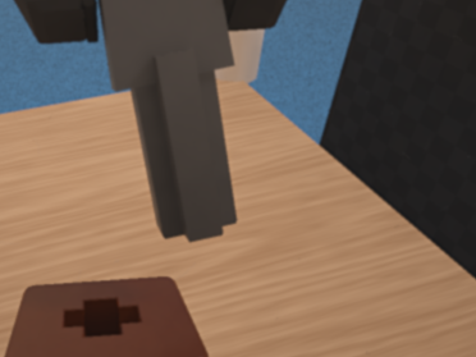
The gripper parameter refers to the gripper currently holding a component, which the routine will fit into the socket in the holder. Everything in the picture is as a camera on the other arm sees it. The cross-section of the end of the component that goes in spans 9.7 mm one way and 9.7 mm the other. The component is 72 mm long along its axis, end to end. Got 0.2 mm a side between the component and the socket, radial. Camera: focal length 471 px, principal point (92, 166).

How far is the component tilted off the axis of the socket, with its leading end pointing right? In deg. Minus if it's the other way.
8
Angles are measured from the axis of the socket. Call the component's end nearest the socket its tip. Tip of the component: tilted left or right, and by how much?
Right by 8°
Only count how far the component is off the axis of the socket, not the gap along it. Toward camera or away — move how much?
2.2 mm toward the camera.
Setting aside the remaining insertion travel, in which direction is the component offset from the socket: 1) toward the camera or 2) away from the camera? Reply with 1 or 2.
2
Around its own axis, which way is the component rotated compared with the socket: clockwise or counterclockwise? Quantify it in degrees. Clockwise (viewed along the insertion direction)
1° counterclockwise
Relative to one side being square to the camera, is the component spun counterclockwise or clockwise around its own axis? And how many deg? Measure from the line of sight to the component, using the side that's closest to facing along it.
11° counterclockwise
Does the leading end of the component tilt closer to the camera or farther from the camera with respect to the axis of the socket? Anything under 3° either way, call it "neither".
Farther
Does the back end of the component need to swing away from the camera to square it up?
Yes
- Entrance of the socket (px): (101, 315)
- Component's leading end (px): (196, 225)
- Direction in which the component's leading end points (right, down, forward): [0.21, 0.95, 0.23]
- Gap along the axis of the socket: 11.4 mm
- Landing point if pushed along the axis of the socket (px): (198, 306)
